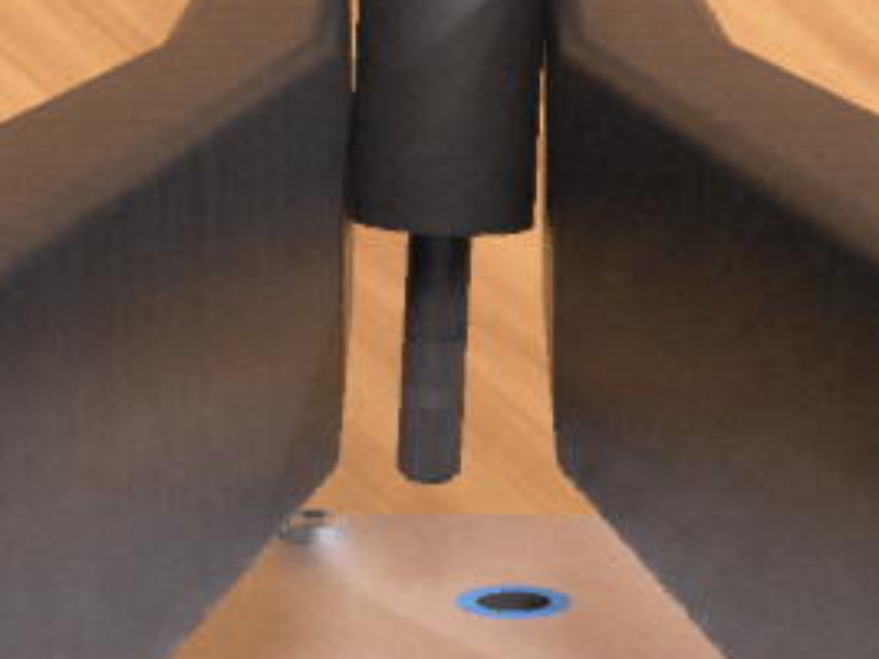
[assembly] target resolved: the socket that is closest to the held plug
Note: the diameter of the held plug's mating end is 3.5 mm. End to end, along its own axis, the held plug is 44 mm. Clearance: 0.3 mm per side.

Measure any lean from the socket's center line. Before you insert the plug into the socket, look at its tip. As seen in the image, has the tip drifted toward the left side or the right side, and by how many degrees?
The left side, 3 degrees

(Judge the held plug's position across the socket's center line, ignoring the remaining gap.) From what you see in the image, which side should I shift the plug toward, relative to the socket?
The right

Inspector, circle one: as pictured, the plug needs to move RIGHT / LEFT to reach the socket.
Right
